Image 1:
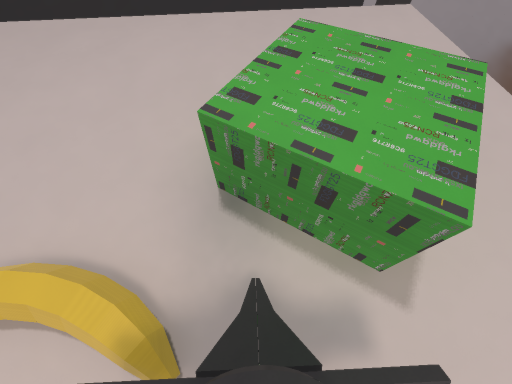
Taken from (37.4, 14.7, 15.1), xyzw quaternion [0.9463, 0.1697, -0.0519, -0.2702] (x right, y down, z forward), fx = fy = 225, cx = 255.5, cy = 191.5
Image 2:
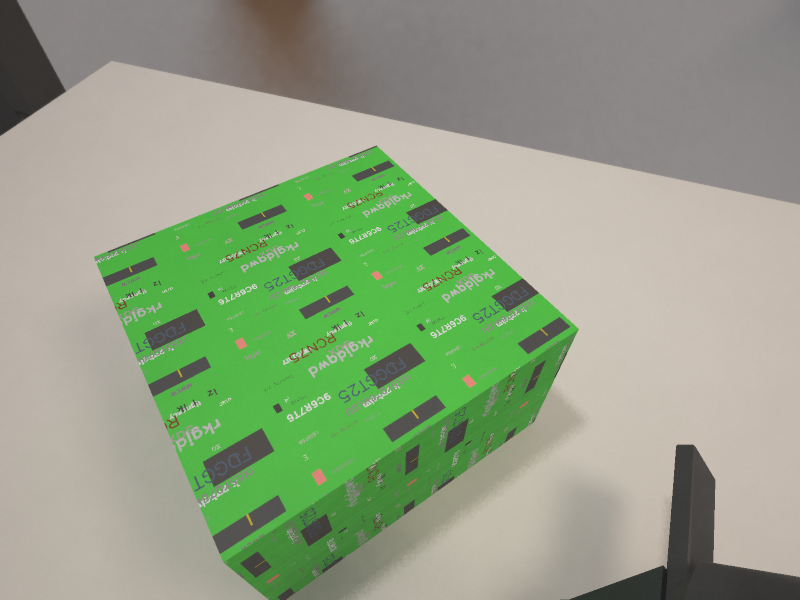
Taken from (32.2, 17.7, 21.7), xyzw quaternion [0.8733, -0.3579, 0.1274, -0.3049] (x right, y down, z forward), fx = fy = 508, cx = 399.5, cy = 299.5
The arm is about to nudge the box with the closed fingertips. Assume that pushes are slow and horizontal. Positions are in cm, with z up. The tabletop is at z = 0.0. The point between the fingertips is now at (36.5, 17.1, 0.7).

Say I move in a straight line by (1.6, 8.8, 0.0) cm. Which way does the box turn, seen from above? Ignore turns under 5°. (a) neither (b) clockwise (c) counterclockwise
a
